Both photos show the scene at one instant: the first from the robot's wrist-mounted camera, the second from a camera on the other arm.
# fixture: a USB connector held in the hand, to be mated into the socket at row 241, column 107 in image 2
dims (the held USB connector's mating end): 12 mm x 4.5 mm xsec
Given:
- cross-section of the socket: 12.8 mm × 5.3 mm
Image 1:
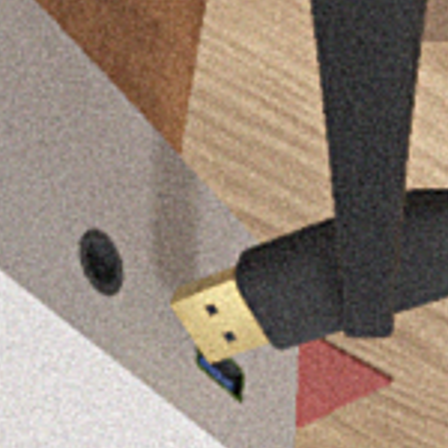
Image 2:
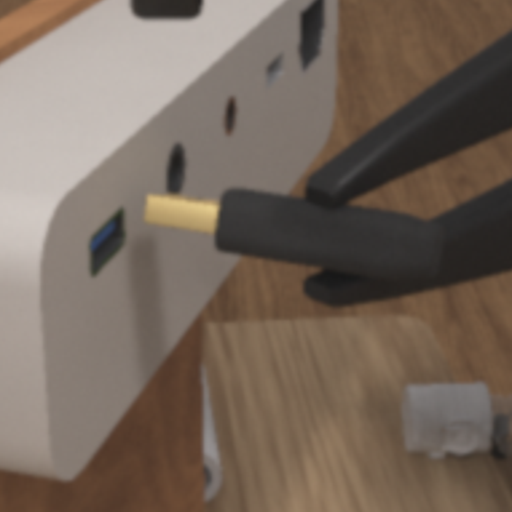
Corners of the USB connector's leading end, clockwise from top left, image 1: x=175, y=287, x=215, y=346, x=208, y=364, x=168, y=304
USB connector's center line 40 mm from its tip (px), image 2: x=404, y=246
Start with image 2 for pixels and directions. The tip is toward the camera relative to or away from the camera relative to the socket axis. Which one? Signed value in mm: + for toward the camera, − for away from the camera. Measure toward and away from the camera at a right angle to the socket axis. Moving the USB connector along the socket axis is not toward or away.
-11
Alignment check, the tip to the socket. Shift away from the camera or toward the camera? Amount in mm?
Toward, 11 mm
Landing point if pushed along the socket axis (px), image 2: x=137, y=205
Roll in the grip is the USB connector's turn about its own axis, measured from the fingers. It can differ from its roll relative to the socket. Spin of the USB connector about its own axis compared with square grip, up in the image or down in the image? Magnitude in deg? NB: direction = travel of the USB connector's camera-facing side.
Up, 21 degrees
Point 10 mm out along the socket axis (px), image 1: x=274, y=352
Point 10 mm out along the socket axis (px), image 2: x=169, y=248
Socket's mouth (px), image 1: x=220, y=367
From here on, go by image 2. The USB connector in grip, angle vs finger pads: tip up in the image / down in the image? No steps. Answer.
Up
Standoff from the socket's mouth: 3 mm
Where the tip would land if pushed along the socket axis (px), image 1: x=174, y=331
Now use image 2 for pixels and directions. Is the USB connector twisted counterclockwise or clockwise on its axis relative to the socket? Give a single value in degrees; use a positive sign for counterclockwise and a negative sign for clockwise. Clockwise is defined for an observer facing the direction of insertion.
-21
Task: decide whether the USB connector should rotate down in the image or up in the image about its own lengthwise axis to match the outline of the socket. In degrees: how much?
Down, 21 degrees
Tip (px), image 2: x=156, y=207
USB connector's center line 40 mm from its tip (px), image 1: x=438, y=240
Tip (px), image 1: x=192, y=326
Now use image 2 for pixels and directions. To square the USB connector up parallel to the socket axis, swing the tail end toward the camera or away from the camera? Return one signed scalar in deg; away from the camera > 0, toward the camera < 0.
-1
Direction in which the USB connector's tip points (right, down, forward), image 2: [-0.95, -0.15, 0.28]
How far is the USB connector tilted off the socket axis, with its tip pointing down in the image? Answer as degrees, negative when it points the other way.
-2
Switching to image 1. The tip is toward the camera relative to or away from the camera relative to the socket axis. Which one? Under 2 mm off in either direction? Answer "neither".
Toward
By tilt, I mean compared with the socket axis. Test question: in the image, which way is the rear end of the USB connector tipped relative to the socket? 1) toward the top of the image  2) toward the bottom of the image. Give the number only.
1
